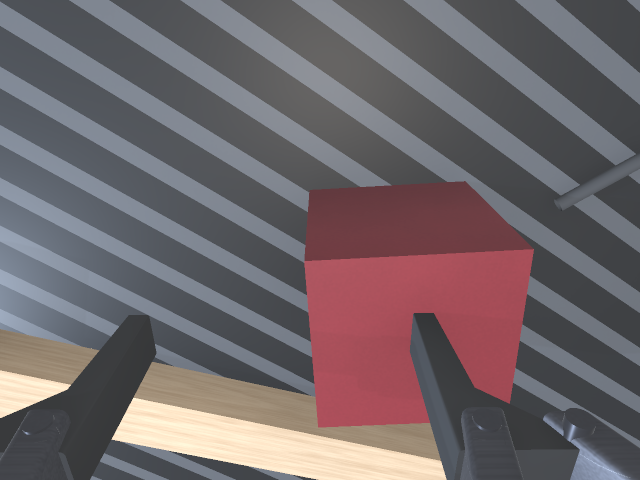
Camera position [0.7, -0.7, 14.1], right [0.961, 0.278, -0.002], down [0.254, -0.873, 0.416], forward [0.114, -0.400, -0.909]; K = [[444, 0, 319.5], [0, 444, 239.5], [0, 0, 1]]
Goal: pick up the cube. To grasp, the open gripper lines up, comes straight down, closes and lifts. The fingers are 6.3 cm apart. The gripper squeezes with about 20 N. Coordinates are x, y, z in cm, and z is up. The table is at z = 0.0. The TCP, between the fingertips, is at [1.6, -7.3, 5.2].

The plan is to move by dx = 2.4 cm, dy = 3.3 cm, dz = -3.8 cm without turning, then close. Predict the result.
It's held firmly, and lifts cleanly.

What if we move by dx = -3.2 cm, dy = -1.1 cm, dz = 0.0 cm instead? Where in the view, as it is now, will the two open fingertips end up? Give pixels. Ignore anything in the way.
[15, 340] and [271, 338]

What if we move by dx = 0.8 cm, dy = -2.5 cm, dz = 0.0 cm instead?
[169, 415] and [403, 414]
